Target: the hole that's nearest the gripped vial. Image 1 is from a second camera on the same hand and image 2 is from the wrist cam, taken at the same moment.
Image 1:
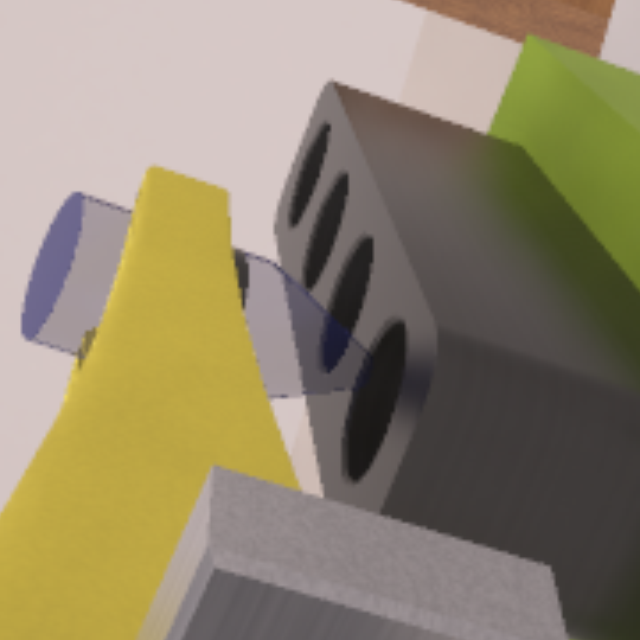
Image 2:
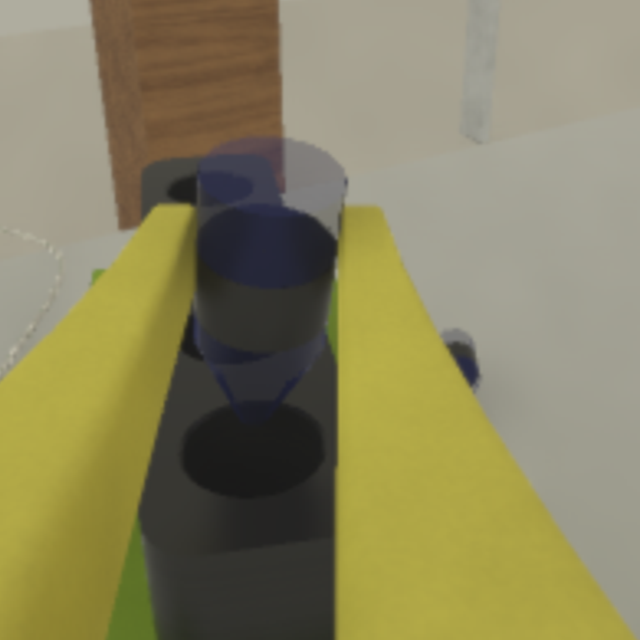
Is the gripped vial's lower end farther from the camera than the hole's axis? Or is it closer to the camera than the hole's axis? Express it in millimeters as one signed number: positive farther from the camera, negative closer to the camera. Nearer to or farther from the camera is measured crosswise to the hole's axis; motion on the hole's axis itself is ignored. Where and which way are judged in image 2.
6.8

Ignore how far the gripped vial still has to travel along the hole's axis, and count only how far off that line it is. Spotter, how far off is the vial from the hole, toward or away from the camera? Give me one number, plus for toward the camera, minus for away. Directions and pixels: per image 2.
-6.8 mm

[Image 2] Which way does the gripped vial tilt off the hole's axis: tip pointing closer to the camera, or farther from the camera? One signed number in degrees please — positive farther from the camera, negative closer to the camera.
10

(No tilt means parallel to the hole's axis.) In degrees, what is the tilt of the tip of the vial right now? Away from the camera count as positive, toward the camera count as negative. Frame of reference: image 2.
+10°

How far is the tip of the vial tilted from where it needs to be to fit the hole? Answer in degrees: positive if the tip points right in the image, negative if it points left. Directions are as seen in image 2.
-5°

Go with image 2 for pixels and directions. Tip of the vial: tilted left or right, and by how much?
Left by 5°
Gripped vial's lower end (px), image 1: [364, 370]
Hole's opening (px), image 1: [372, 399]
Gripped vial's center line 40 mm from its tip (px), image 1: [86, 276]
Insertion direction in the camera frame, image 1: [0.94, 0.32, 0.15]
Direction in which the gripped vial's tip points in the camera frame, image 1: [0.88, 0.35, 0.33]
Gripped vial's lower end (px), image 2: [253, 414]
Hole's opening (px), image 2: [253, 445]
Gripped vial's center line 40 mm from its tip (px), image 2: [270, 203]
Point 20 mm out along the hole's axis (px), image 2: [246, 334]
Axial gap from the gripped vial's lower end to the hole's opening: 0.6 mm
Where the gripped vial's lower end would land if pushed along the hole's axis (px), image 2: [253, 417]
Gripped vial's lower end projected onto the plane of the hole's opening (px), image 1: [368, 372]

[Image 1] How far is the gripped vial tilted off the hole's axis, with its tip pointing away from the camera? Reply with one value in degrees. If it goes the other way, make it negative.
11

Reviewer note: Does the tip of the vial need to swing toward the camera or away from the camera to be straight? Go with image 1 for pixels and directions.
The tip needs to swing 11° toward the camera.
